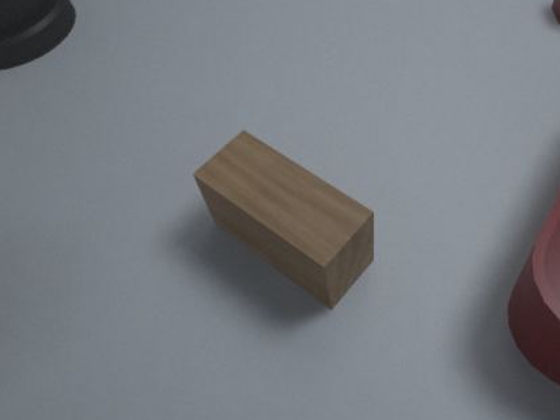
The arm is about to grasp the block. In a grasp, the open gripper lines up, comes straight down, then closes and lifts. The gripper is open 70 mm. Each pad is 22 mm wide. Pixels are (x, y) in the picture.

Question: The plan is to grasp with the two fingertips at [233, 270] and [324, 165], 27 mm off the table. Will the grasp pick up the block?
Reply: Yes.
